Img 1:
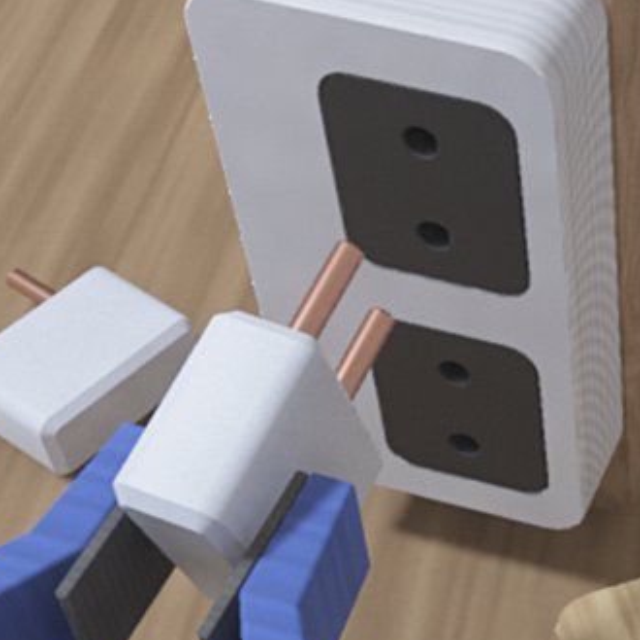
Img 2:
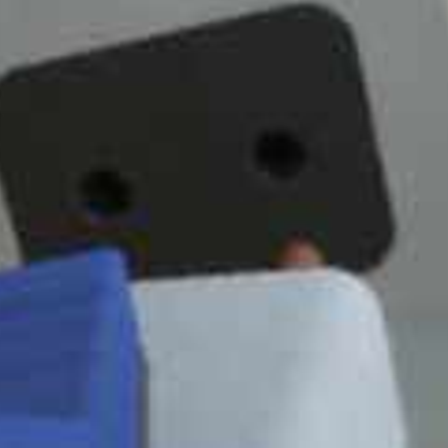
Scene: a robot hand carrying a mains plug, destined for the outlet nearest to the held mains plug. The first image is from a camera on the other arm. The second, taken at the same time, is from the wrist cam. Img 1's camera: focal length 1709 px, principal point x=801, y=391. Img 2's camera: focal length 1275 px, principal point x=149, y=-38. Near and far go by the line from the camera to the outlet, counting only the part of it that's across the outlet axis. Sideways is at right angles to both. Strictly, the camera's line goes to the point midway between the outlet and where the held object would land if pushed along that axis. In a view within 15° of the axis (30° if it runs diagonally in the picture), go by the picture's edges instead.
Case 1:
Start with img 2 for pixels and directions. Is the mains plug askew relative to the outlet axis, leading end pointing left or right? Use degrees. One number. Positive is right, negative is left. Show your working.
Leading end at x=195, y=271
10 mm back along its center line: x=165, y=324
If it were straight, that would be at x=199, y=329
The difference has a component of 34.2 px left
At about 12.2 px/mm, that's 34.2 / 12.2 = 2.8 mm
Its back end leans asin(2.8 / 10) = 16° that way, so its leading end points right
Answer: 16
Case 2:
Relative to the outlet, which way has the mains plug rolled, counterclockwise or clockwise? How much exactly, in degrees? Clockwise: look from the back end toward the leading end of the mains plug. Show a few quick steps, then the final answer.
Across its leading end, its midline runs from x=76, y=280 to x=322, y=261
Matched to the outlet, that would run from x=77, y=282 to x=322, y=259
So it's rolled about 1° clockwise
Answer: 1° clockwise
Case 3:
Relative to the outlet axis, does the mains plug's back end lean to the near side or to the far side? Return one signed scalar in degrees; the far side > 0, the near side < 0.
-3
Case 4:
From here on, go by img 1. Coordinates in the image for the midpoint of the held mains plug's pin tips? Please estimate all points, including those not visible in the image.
x=368, y=282
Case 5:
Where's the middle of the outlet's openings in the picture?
x=427, y=190
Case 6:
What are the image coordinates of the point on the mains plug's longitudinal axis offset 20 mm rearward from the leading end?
x=303, y=396
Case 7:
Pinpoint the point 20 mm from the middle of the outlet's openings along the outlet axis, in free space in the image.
x=372, y=276
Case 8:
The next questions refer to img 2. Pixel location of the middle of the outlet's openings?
x=190, y=176
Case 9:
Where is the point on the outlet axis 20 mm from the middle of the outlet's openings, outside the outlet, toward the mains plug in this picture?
x=197, y=266
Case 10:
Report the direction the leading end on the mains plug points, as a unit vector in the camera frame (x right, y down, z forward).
[0.28, -0.21, 0.94]
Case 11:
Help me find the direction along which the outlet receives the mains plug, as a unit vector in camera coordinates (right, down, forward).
[0.00, -0.25, 0.97]
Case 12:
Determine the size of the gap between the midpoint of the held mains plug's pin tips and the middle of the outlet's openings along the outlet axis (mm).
21.1
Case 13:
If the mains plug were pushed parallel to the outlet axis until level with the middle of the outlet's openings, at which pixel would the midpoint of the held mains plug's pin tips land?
x=188, y=175
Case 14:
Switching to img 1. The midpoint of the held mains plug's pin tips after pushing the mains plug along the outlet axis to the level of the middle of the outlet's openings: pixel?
x=426, y=191
